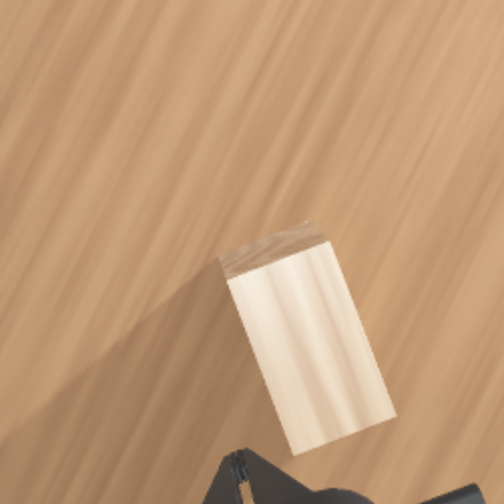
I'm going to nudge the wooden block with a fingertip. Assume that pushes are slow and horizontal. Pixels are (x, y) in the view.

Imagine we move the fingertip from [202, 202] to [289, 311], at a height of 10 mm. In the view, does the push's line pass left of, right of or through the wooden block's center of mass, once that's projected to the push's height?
Through it

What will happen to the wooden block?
It slides along with almost no turn.
